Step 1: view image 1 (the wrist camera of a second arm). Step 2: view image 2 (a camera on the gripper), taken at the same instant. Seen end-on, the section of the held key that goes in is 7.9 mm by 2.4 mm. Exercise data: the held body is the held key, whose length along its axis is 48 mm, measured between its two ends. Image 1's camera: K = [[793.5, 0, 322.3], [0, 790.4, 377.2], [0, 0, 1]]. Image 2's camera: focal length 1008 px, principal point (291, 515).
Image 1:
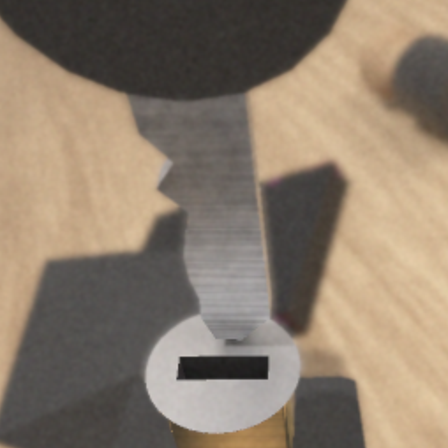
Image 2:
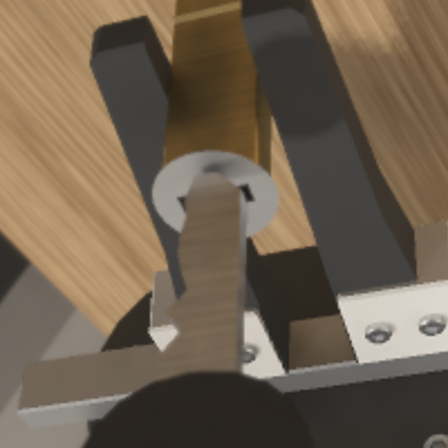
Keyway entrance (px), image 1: (223, 368)
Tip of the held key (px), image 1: (230, 329)
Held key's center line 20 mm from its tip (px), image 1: (198, 149)
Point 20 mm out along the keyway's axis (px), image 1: (188, 195)
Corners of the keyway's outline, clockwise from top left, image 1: (179, 356), (269, 355), (268, 379), (176, 380)
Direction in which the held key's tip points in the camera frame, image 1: [0.02, 0.59, 0.81]
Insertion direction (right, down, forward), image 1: [0.02, 0.59, 0.81]
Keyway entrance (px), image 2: (216, 198)
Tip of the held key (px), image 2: (209, 181)
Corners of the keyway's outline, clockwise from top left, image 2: (176, 197), (247, 183), (255, 200), (185, 213)
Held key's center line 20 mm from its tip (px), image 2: (201, 337)
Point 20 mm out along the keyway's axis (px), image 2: (209, 349)
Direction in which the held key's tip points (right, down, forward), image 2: [0.00, -0.90, 0.43]
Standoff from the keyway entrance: 1 mm
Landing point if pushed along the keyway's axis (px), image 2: (209, 174)
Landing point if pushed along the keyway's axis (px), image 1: (231, 336)
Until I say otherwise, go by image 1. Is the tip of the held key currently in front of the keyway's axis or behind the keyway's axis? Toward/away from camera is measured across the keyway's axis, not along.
Behind
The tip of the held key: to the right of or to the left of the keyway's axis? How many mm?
1 mm right
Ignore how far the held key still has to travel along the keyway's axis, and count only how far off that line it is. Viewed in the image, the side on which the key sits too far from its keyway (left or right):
Right
